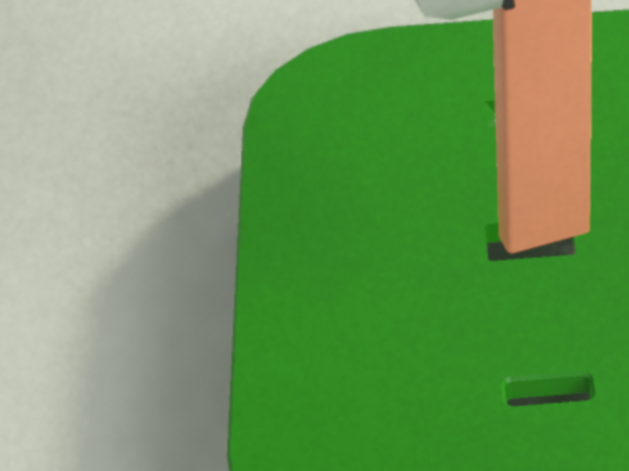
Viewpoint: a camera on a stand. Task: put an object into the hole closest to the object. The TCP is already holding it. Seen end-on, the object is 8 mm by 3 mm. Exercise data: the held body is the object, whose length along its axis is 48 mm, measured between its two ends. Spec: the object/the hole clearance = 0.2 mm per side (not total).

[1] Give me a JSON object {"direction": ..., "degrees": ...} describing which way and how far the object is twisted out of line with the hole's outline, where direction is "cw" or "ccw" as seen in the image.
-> {"direction": "ccw", "degrees": 16}

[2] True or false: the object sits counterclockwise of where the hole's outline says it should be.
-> True.

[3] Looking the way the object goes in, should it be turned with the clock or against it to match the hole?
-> With it

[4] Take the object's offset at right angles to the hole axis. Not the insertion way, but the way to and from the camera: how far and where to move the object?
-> 3.1 mm farther from the camera

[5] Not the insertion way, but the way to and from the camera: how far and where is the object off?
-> 3.1 mm too close to the camera

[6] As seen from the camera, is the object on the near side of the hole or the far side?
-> near
